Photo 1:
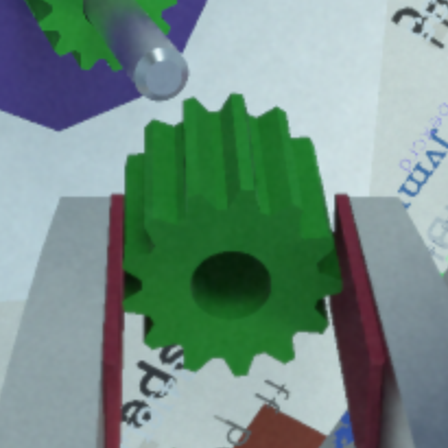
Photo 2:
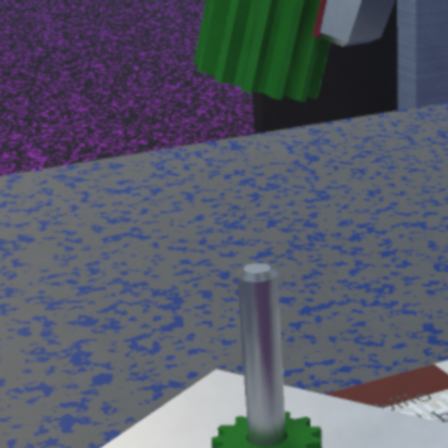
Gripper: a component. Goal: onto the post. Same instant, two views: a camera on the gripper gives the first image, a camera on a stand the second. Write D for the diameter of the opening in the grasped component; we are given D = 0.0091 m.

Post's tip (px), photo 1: (163, 77)
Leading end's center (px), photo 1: (222, 181)
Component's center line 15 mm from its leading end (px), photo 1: (227, 244)
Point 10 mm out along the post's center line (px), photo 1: (180, 99)
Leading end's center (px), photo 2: (256, 78)
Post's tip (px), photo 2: (257, 268)
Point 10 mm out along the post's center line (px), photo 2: (254, 223)
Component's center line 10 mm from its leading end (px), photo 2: (267, 29)
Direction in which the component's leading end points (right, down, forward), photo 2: [-0.29, 0.88, 0.38]
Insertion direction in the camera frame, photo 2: [-0.04, 0.90, 0.44]
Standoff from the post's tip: 41 mm
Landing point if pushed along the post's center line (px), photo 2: (267, 269)
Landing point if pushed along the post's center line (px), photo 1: (148, 79)
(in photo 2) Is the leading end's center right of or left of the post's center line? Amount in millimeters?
2 mm right
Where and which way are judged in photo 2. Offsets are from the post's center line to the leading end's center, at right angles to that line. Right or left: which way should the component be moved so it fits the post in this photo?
left
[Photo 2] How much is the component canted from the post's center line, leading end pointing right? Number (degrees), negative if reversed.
-15
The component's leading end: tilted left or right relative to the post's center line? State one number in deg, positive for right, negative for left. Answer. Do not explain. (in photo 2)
-15
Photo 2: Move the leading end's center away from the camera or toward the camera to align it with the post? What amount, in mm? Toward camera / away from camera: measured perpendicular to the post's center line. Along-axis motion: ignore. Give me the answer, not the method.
1 mm away
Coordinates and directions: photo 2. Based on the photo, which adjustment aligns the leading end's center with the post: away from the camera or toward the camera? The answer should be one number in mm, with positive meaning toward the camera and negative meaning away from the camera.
-1
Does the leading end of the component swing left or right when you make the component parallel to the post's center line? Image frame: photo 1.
Left
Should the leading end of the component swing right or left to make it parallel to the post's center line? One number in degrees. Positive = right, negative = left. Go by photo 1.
-13
